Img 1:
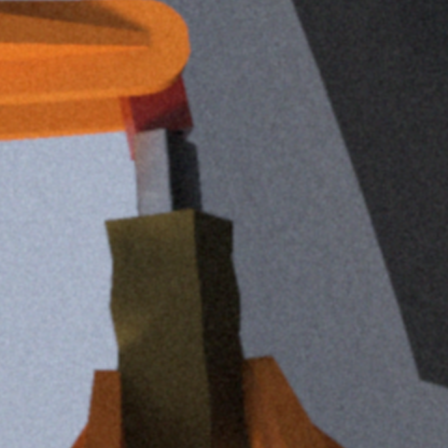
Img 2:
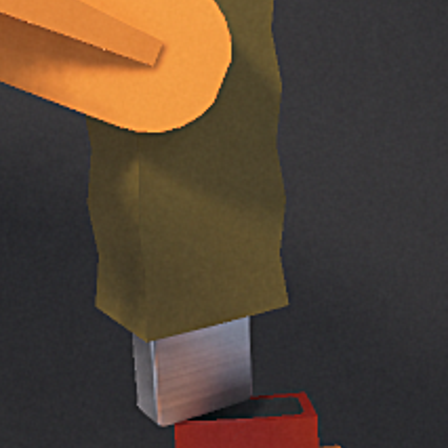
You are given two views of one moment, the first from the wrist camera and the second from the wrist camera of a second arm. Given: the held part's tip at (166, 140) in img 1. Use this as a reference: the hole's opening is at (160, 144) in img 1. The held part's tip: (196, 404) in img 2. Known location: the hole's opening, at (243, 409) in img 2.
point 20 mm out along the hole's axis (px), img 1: (180, 238)
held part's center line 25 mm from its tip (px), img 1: (176, 267)
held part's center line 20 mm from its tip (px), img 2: (189, 281)
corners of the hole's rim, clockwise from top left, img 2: (185, 402), (296, 396), (305, 413), (185, 421)
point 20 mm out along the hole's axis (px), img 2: (239, 282)
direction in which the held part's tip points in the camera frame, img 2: [0.04, 1.00, 0.02]
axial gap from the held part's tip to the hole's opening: 1.0 mm
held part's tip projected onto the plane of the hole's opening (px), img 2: (196, 410)
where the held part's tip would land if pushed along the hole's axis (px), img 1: (165, 135)
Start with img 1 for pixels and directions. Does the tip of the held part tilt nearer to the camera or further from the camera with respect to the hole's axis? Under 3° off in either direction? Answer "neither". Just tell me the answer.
neither
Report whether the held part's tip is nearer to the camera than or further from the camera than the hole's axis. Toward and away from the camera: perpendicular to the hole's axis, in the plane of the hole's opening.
nearer
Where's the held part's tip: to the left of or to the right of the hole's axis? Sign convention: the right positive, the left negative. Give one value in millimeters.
1.4
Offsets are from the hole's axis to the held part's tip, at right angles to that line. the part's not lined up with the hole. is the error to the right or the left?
to the right
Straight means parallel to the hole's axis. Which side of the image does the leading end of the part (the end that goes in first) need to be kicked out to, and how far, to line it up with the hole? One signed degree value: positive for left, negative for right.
8°
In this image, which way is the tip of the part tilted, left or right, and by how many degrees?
Right, 8 degrees
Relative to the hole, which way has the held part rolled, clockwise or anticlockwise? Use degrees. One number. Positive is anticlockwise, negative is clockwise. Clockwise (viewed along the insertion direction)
29
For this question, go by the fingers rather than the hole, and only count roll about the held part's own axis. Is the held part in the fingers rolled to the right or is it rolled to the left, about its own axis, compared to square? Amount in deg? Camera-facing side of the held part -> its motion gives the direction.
left, 26°
